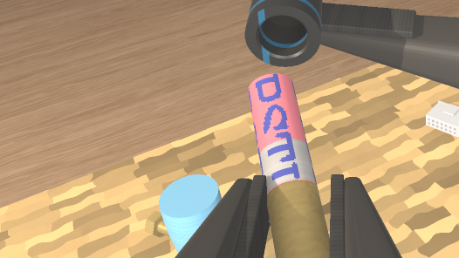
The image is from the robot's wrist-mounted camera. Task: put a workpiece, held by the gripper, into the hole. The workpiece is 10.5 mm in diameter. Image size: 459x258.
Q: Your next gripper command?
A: Swing the workpiece's back end 15° to the left and 10° nearer to the camera, pivoting on its tip. Move the workpiece 1.4 mm to the right and 0.9 mm nearer to the camera. Then push it straight in.
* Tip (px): (270, 86)
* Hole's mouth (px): (282, 37)
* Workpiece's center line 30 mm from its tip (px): (294, 206)
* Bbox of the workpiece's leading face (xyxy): [248, 72, 291, 99]
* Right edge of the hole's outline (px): (307, 40)
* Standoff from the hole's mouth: 18.5 mm
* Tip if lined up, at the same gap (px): (276, 84)
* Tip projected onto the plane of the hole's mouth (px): (277, 39)
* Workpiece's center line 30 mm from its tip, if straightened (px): (255, 191)
